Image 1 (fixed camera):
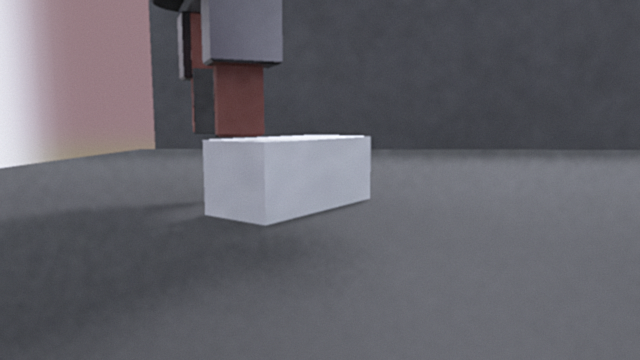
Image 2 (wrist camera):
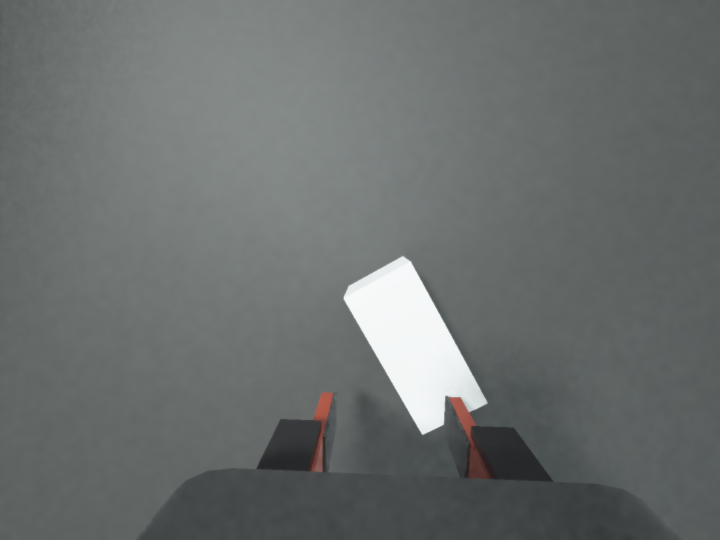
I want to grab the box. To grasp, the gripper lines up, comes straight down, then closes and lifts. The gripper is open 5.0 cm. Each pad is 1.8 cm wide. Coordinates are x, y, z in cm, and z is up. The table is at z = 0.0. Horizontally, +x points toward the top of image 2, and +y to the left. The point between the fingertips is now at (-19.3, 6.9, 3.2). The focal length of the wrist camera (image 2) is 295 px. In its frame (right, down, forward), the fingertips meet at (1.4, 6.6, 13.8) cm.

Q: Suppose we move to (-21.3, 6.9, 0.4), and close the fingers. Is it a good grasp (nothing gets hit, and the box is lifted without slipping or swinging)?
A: No

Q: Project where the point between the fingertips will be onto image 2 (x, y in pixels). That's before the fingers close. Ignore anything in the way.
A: (386, 414)

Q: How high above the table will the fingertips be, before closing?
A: 0.4 cm

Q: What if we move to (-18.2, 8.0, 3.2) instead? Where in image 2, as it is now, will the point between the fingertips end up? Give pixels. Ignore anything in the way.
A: (366, 389)

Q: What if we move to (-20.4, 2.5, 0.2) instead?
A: (463, 400)

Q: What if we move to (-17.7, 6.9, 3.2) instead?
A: (390, 379)

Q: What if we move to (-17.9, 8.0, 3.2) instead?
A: (365, 384)

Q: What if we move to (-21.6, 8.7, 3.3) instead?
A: (350, 457)

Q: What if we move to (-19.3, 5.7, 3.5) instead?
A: (416, 415)

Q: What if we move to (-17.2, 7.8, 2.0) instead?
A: (370, 358)
